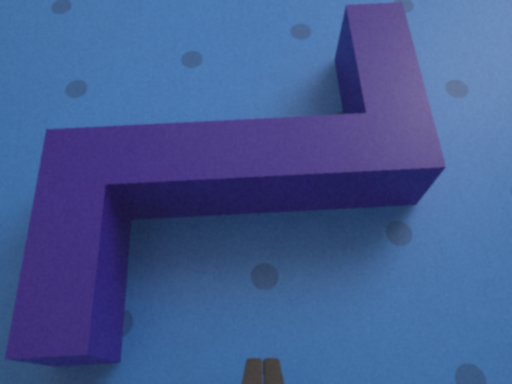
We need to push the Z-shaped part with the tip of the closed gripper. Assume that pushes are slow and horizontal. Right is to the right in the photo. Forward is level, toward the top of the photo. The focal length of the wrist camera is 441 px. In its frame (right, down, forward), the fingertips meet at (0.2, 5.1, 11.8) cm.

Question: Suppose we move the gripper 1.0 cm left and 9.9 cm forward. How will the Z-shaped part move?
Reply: It slides along with almost no turn.

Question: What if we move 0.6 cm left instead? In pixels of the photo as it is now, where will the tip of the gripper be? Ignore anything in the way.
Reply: (241, 382)
